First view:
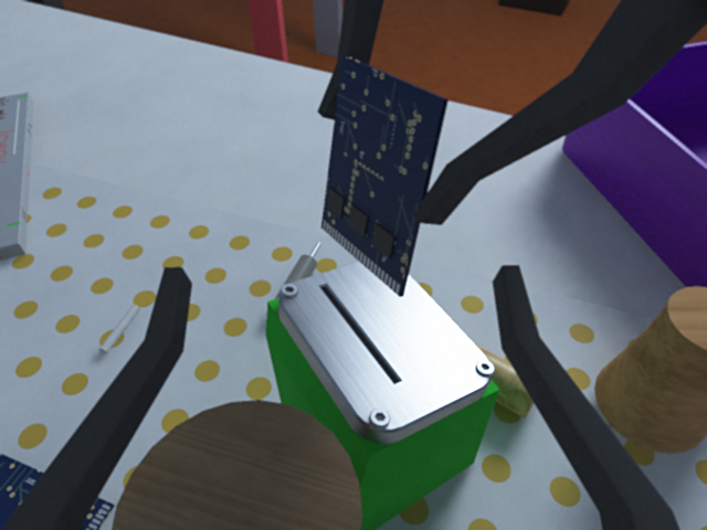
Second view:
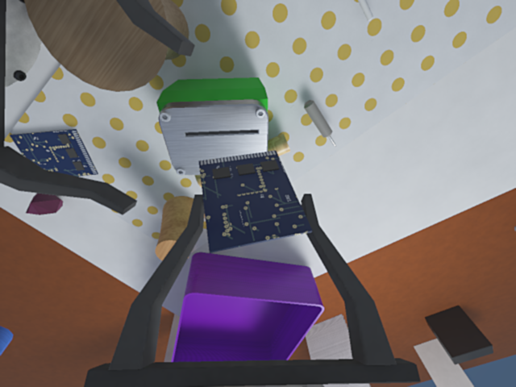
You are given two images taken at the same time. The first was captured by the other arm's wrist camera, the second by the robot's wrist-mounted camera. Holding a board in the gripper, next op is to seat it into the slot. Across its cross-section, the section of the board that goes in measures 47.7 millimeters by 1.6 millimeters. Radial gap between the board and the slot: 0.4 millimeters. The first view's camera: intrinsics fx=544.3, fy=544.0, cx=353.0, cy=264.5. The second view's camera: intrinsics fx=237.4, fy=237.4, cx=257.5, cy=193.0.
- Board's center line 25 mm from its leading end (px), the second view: (246, 185)
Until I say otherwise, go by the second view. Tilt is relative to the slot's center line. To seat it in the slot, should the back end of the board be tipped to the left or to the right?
left
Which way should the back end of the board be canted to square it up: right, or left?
It should be canted left.
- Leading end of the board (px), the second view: (238, 156)
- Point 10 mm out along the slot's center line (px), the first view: (362, 310)
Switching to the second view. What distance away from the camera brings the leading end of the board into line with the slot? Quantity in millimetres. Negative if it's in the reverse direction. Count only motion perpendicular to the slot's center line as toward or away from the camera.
-2
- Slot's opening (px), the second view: (222, 133)
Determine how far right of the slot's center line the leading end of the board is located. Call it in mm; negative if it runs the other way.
10
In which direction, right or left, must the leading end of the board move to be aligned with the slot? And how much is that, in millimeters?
10 mm left
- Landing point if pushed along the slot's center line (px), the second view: (237, 136)
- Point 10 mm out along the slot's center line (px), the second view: (221, 141)
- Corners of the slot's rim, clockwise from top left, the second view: (184, 133), (258, 130), (258, 133), (185, 136)
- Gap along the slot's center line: 23 mm
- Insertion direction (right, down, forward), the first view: [-0.15, 0.75, 0.65]
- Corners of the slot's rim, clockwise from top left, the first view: (320, 286), (326, 284), (400, 380), (394, 382)
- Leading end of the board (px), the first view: (358, 259)
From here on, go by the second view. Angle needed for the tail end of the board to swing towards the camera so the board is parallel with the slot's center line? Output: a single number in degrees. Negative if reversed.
5
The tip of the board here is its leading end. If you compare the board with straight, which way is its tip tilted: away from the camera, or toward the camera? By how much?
Toward the camera, 5 degrees
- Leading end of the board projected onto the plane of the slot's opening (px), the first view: (348, 308)
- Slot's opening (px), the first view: (357, 329)
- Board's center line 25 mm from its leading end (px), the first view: (370, 190)
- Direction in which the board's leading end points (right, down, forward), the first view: [-0.14, 0.85, 0.50]
